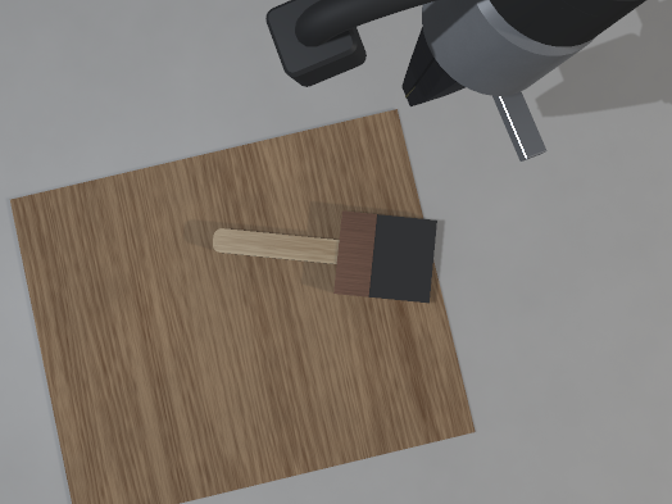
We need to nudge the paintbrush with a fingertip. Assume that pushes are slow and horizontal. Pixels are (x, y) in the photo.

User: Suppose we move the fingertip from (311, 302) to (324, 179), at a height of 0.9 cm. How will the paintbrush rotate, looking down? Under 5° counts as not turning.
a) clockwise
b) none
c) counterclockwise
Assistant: a
